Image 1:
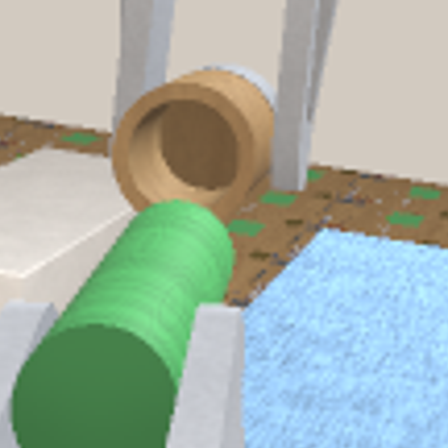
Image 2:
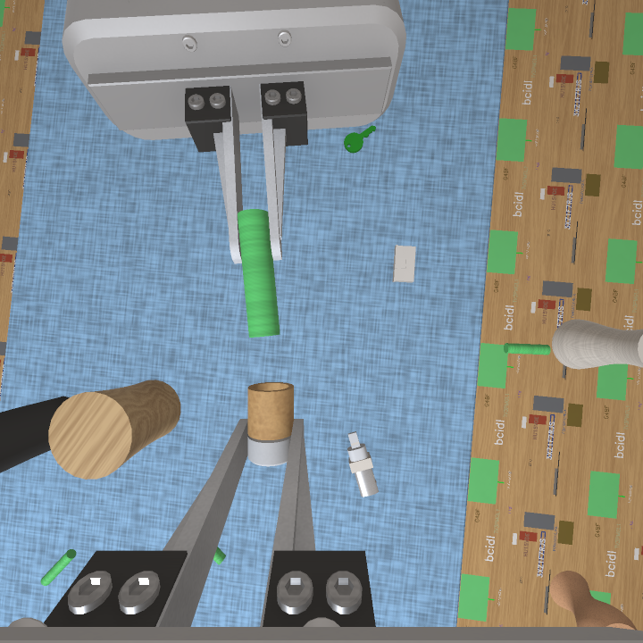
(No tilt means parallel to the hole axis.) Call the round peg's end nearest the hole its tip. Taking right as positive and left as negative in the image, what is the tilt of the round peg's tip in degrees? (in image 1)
-5.3°

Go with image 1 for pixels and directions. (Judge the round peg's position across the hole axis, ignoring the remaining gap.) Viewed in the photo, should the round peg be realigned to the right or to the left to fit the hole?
Left

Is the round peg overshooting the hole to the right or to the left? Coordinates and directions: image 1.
right

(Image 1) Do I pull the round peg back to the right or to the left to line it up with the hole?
left

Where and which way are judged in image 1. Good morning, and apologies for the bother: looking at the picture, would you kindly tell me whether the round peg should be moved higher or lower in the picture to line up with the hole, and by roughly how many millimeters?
Higher, by 7.2 mm

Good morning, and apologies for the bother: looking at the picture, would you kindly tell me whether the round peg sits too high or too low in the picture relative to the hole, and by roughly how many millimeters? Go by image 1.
Too low, by 7.2 mm
